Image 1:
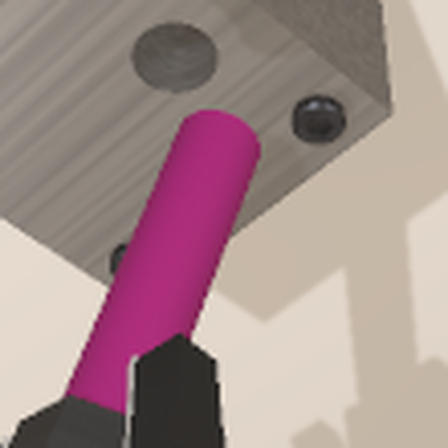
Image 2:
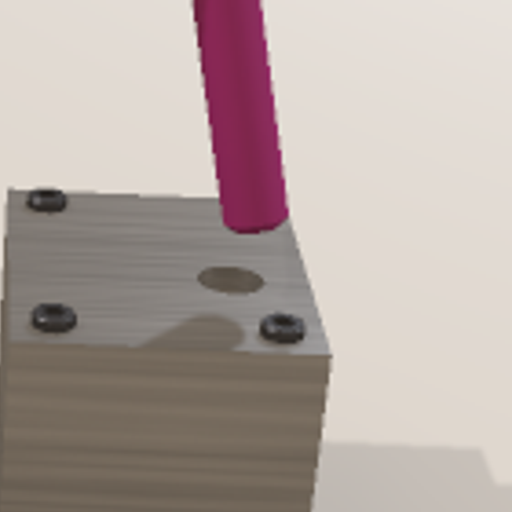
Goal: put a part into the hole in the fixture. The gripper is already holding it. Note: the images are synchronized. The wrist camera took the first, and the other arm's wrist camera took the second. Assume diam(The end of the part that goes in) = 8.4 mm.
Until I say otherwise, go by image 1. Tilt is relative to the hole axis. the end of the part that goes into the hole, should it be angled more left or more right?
left

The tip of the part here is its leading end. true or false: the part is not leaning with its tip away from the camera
true

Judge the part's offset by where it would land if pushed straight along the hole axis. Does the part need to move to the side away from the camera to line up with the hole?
No

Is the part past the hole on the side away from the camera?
Yes

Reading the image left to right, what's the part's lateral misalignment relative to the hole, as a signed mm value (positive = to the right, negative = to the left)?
+5 mm

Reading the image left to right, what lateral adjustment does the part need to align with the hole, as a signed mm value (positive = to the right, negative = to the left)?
-5 mm
